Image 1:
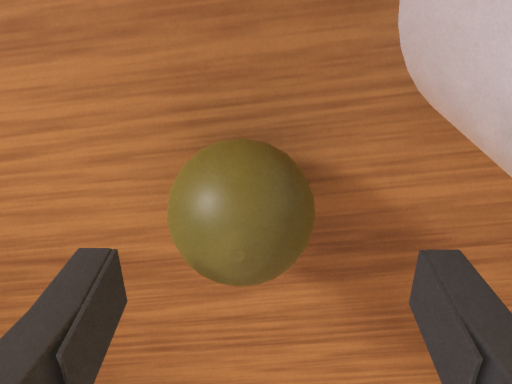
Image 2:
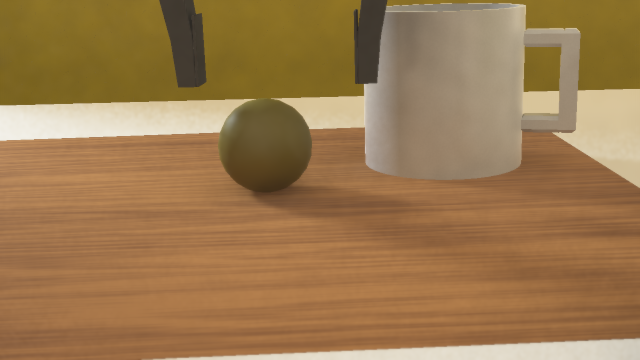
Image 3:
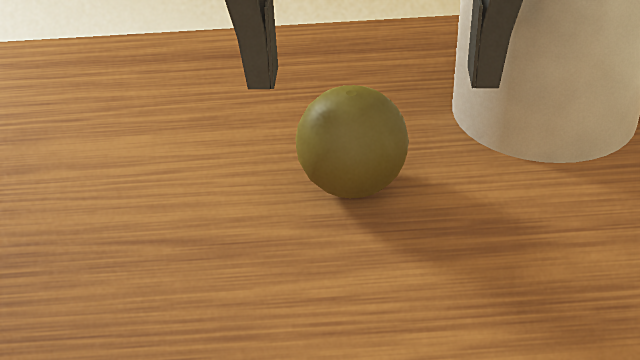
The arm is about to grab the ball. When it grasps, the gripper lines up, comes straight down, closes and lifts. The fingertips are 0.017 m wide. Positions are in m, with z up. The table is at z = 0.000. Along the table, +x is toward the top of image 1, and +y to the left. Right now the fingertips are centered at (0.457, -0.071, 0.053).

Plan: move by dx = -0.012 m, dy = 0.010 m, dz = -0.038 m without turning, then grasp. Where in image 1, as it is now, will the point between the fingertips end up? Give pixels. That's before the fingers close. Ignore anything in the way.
(238, 233)

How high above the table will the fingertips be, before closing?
0.016 m

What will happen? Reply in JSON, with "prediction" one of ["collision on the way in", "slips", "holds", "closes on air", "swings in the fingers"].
{"prediction": "holds"}
